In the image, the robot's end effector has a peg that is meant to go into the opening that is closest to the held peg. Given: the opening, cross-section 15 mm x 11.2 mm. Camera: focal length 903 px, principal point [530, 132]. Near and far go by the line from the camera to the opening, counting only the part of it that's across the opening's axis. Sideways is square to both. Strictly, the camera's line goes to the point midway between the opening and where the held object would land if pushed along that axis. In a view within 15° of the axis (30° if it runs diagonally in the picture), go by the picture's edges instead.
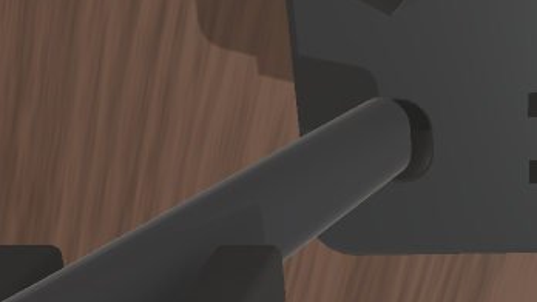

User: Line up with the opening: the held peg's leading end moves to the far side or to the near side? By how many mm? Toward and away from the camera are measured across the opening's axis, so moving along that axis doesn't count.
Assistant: Far side, 4.4 mm
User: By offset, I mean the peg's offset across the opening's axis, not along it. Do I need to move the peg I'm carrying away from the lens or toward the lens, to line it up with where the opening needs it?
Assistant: I need to move it away from the lens.
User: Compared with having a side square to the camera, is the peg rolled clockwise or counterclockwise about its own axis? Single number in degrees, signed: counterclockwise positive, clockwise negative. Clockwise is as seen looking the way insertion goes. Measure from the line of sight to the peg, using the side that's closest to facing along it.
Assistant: -35
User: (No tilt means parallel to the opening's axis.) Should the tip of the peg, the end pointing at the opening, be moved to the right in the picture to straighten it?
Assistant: No
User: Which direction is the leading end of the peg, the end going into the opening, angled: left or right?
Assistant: right
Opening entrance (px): [398, 141]
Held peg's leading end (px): [384, 136]
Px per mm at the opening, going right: 5.7
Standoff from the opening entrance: 12.7 mm
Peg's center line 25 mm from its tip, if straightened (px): [355, 195]
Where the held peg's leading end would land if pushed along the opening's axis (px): [395, 113]
